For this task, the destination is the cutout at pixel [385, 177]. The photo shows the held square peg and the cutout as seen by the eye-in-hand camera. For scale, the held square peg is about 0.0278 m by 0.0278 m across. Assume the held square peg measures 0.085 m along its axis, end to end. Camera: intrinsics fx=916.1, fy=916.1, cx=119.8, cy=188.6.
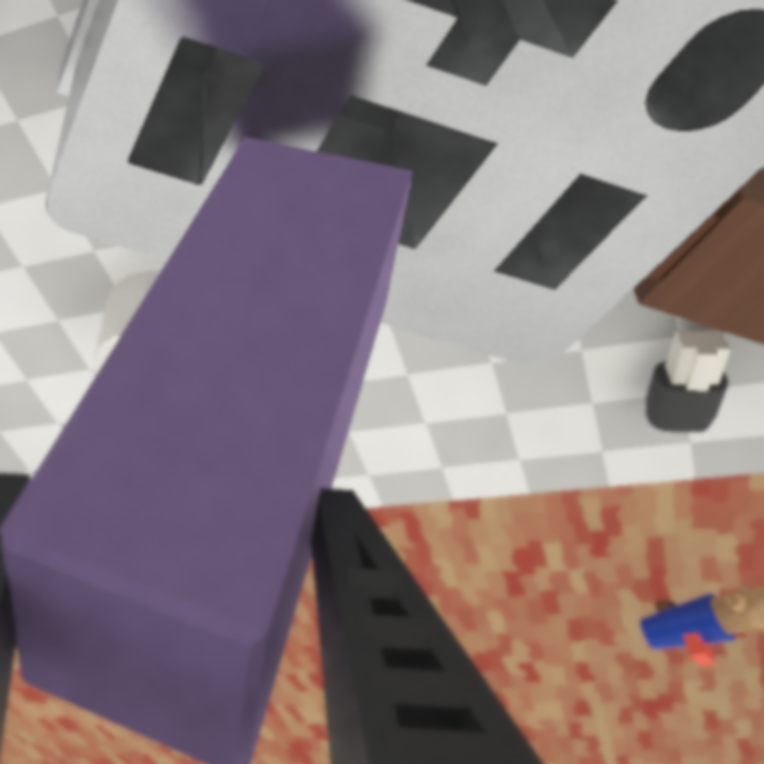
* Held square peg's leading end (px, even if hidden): (318, 217)
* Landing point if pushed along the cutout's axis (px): (311, 153)
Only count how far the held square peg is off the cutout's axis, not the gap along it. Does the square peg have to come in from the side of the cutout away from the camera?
No
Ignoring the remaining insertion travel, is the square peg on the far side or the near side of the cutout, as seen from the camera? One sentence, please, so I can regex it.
It is on the near side.
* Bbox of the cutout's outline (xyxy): [281, 94, 498, 249]
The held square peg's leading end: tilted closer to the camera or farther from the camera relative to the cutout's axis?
Farther
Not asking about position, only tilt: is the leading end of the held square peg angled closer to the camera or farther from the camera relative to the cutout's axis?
Farther
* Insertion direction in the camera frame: [0.09, -0.65, 0.75]
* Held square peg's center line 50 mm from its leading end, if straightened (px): (346, 473)
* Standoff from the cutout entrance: 0.0180 m
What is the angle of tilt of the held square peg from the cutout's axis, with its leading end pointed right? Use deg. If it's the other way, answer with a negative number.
+16
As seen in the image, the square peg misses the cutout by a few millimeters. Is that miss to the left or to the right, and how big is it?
To the left, 12.8 mm
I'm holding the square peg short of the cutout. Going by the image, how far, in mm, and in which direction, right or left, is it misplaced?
12.8 mm, left
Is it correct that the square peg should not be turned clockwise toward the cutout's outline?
No
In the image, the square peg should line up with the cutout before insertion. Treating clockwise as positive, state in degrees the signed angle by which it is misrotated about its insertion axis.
-20°
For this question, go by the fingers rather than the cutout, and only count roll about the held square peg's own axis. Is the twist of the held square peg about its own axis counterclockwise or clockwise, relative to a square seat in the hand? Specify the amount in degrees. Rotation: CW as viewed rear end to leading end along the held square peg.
0°
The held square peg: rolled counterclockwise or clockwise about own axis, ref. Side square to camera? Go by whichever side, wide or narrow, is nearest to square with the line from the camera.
Counterclockwise
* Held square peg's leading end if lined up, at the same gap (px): (398, 243)
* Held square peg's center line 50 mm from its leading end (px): (229, 422)
